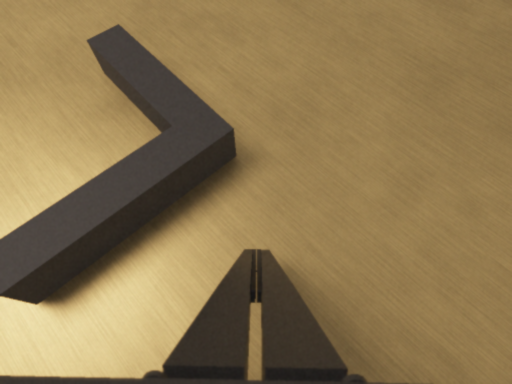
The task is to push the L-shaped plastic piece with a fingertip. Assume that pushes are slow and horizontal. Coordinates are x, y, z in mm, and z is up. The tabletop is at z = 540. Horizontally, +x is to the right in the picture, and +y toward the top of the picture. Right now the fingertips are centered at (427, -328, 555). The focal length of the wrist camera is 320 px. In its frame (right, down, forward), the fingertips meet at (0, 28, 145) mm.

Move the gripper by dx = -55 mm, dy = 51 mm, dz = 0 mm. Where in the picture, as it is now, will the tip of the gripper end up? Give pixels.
(151, 158)

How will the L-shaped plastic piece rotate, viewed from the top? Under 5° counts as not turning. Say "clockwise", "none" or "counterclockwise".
none
